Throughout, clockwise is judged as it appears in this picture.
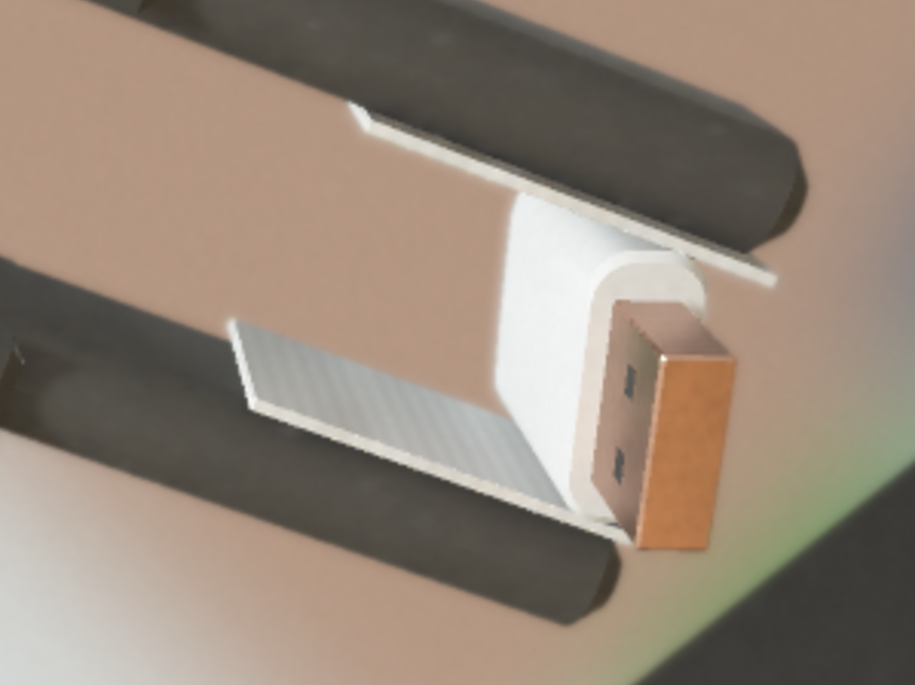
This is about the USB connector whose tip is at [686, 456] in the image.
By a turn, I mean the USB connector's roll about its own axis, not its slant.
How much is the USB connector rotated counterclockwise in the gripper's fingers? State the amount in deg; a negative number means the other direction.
+18
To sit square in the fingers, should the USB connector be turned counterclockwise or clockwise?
Clockwise
